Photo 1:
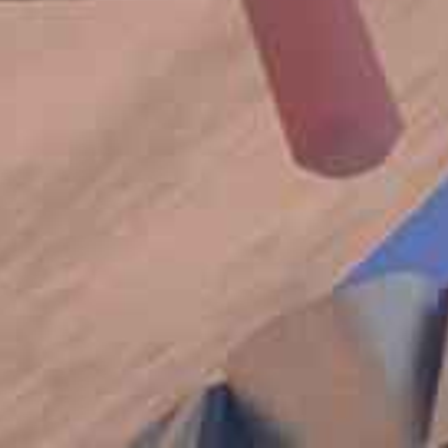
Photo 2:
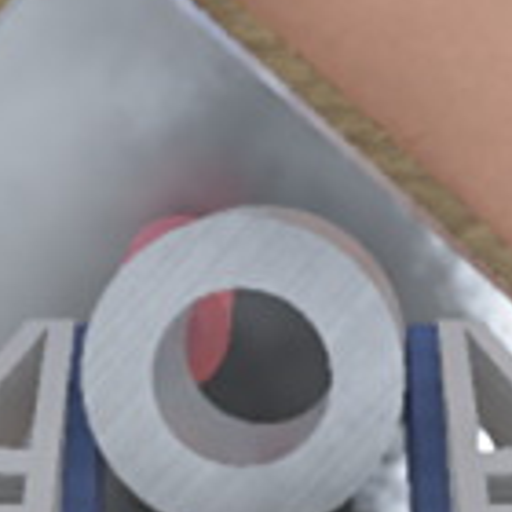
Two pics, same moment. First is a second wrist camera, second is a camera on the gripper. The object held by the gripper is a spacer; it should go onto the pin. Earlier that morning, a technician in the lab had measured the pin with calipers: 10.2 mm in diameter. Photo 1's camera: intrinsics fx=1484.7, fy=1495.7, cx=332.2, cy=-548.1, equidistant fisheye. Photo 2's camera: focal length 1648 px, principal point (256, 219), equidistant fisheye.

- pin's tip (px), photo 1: (355, 161)
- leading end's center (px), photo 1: (328, 325)
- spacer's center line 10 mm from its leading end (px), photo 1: (378, 427)
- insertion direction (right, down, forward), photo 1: [-0.29, -0.58, 0.76]
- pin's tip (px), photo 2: (161, 335)
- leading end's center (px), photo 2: (263, 346)
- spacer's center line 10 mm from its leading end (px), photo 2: (249, 367)
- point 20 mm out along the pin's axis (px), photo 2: (144, 401)
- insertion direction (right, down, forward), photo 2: [0.00, -0.14, 0.99]
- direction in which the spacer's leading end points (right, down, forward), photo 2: [0.09, -0.05, 0.99]
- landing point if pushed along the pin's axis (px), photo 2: (262, 311)
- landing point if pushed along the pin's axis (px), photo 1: (287, 203)
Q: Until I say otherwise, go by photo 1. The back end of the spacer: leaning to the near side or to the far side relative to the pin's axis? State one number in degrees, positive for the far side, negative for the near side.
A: 3
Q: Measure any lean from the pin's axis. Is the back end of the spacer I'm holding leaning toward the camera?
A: No.
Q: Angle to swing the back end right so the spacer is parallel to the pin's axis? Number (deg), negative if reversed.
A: -7
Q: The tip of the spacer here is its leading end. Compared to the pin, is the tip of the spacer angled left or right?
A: Left.
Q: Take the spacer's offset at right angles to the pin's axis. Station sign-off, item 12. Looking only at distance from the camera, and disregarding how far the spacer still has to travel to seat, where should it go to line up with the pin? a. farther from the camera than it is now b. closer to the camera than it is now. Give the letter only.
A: b
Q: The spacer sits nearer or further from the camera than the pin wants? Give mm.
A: Further, 4 mm.
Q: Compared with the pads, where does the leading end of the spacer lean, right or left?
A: left
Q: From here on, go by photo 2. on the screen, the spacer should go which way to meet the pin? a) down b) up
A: a
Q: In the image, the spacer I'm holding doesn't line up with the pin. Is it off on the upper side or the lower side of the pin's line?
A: upper
